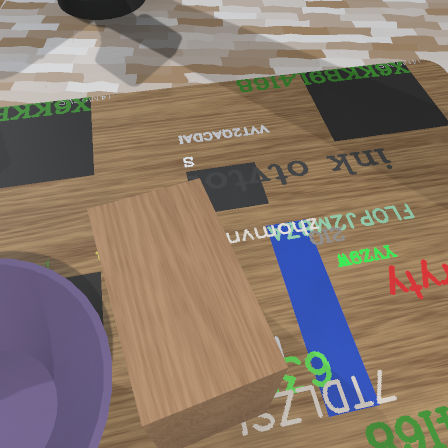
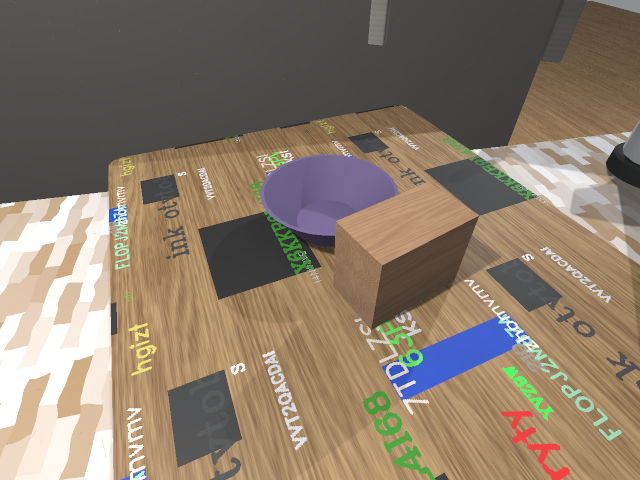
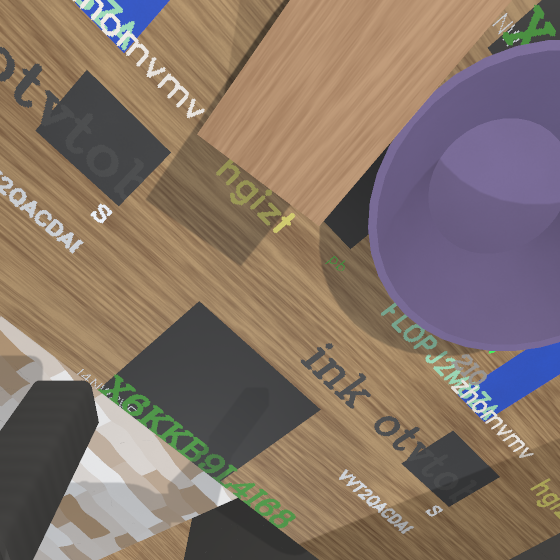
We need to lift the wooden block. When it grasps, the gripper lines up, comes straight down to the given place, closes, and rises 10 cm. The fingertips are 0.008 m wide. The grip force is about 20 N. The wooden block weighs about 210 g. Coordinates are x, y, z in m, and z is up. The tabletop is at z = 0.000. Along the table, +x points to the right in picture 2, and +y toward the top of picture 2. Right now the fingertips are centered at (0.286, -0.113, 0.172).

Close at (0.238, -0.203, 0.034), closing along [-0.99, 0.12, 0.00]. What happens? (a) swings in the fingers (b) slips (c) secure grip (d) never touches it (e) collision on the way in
b
